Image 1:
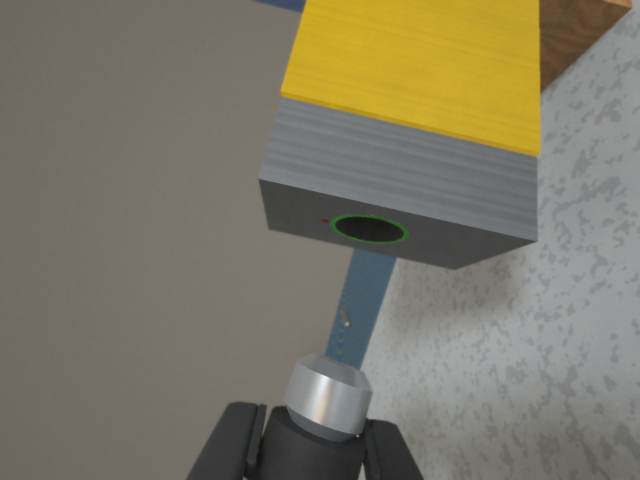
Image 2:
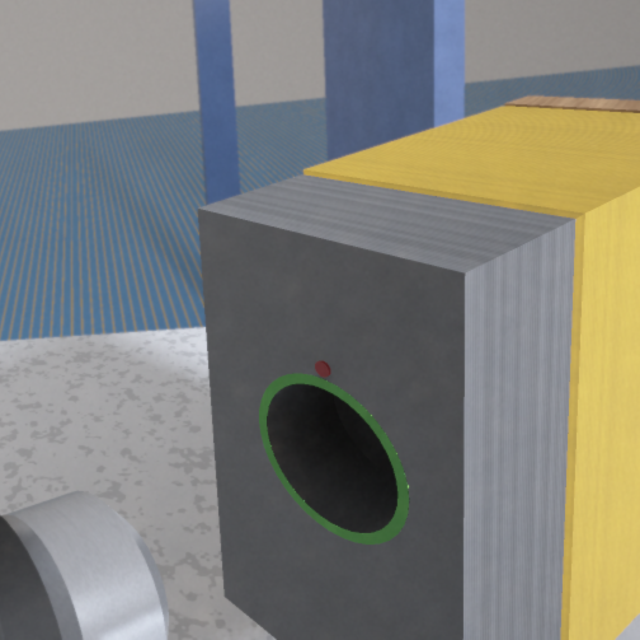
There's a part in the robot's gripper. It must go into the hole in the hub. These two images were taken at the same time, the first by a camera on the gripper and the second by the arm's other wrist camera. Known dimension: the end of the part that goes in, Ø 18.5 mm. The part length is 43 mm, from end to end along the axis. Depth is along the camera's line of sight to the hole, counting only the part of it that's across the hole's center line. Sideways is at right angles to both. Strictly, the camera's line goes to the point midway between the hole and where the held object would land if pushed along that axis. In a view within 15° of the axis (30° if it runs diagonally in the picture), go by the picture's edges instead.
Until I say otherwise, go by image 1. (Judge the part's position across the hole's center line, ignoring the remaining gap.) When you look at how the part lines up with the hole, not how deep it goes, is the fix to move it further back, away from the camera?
Yes
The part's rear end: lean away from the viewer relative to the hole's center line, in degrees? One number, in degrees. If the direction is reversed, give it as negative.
-1
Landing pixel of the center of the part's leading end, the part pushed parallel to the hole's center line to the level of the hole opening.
[361, 225]
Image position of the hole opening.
[368, 230]
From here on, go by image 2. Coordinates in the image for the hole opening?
[327, 456]
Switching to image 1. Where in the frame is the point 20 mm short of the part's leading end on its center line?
[308, 456]
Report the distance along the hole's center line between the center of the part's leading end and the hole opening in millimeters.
34.8 mm
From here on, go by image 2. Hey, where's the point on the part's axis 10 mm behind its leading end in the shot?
[41, 615]
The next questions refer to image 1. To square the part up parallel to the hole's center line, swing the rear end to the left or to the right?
right
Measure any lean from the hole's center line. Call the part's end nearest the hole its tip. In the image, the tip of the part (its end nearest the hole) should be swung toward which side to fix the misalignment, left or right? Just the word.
left
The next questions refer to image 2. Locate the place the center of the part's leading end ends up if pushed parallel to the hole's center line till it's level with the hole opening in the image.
[344, 447]
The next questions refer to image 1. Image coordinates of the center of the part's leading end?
[338, 363]
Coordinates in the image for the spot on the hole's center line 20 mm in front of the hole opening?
[357, 303]
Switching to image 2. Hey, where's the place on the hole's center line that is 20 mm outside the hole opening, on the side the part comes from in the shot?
[212, 525]
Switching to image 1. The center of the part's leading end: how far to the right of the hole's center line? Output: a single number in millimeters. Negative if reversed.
-2.1
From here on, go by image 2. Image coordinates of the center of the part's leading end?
[124, 580]
